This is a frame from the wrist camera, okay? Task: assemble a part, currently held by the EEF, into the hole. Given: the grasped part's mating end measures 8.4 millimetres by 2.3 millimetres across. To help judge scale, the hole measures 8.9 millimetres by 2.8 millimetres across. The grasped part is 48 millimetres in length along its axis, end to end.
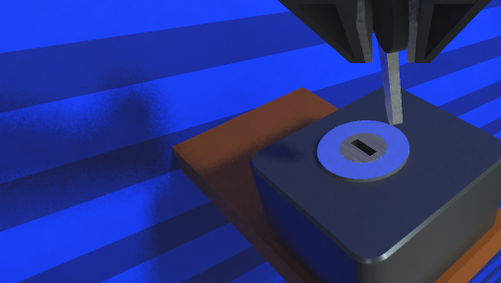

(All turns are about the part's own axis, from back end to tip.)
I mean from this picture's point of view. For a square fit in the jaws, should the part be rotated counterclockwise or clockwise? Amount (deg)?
Clockwise, 17 deg

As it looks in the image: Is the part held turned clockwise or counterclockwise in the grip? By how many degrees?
Counterclockwise, 17 deg
